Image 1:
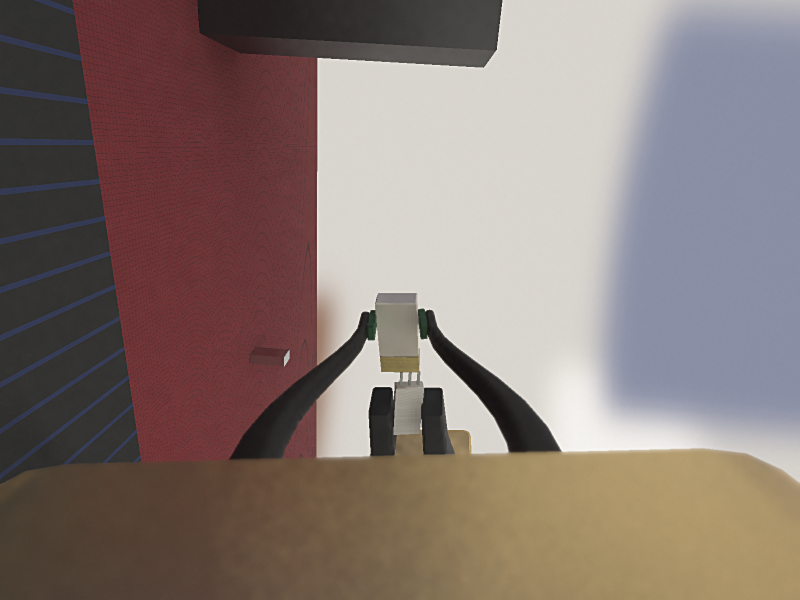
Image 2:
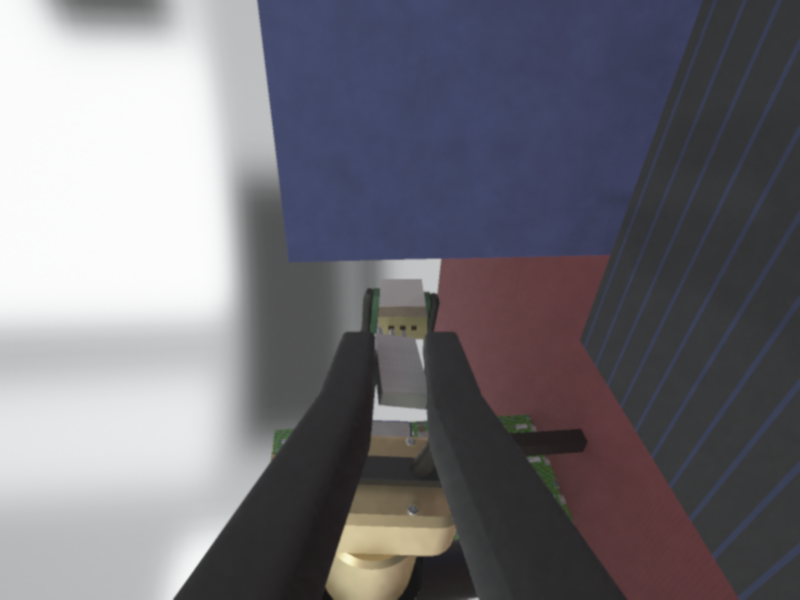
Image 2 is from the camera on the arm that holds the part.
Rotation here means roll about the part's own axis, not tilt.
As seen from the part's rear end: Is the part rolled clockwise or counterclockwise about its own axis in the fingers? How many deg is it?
12° clockwise
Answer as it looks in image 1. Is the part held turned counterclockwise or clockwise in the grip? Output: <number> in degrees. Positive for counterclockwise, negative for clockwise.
12
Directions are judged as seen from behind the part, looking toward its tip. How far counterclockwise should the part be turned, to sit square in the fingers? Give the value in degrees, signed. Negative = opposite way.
12
